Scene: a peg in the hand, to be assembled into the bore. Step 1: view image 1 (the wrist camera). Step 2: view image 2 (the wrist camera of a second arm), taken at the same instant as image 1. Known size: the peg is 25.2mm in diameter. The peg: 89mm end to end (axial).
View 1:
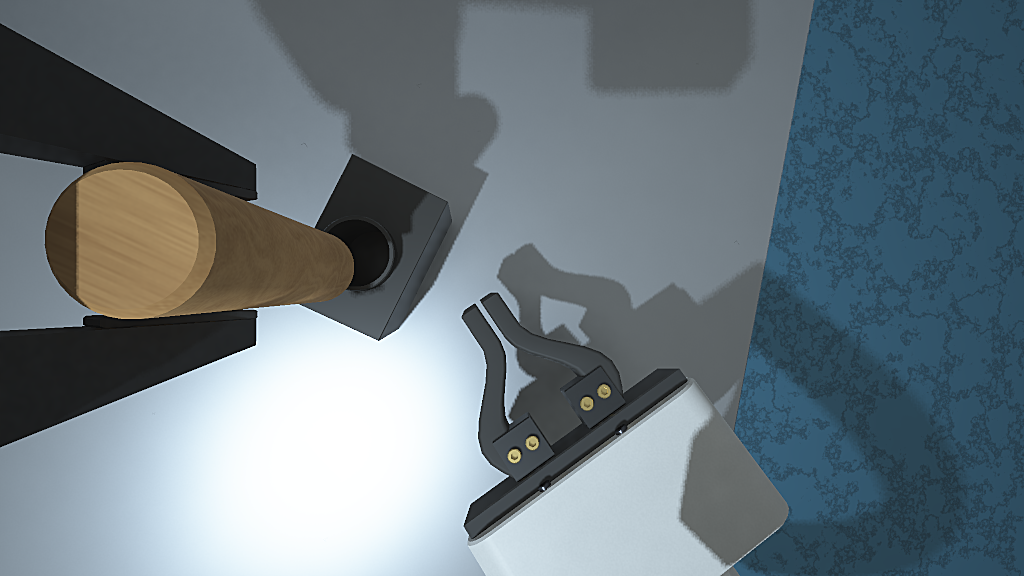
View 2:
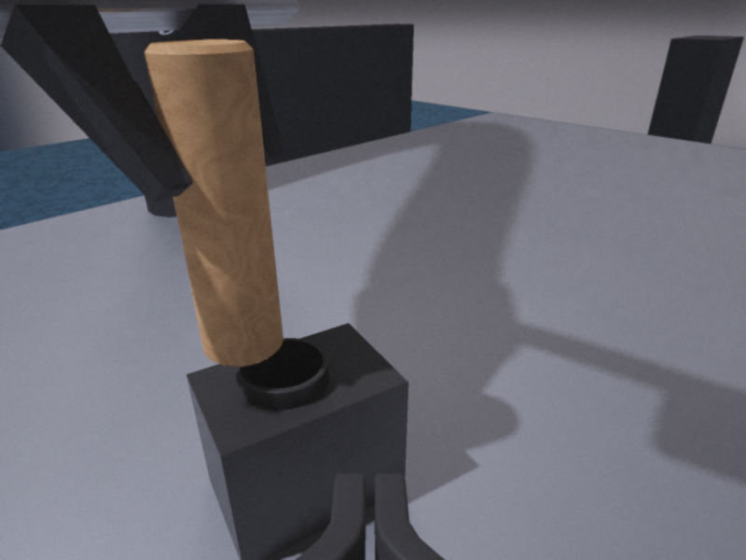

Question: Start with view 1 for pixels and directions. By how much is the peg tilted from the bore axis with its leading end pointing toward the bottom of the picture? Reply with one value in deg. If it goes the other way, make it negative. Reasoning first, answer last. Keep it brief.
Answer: Leading end at (319, 267)
50 mm back along its center line: (250, 257)
If it were straight, that would be at (250, 257)
The difference has a component of 0.0 px toward the top of the picture
At about 4.05 px/mm, that's 0.0 / 4.05 = 0.0 mm
Its tail end leans asin(0.0 / 50) = 0° that way
Answer: 0

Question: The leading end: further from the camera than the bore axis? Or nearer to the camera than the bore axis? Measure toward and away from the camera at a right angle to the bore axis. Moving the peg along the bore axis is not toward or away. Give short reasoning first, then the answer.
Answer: View 1: leading end at (319, 267), bore at (355, 253)
View 2: leading end at (244, 345), bore at (283, 362)
Let g be the gap along the axis, d the offset away from view 1's camera, and s the offset downward in view 1
s ≈ 8.0 mm
In view 1 it looks 10.0 mm out along the axis: 0.26 g + 0.96 d - 0.09 s = 10.0
In view 2 it looks 7.0 mm out along the axis: 0.8 g + 0.51 d - 0.31 s = 7.0
Solving: g = 5.7 mm, d = 9.6 mm
Answer: further

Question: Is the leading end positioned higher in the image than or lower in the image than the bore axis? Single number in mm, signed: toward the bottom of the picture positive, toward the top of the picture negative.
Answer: 8.0
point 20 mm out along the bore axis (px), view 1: (339, 248)
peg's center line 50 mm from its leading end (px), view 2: (222, 197)
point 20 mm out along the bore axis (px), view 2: (278, 310)
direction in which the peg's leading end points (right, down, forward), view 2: [0.01, 0.88, 0.48]
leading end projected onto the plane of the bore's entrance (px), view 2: (246, 360)
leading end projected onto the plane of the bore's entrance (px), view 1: (325, 267)

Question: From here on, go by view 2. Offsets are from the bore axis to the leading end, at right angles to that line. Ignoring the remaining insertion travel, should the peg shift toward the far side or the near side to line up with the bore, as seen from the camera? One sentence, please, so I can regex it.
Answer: It should shift toward the near side.

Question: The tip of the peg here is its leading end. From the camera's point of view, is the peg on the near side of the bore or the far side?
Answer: The far side.

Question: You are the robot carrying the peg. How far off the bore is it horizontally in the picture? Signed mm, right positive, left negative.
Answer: -11.6 mm

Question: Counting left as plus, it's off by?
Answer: 11.6 mm
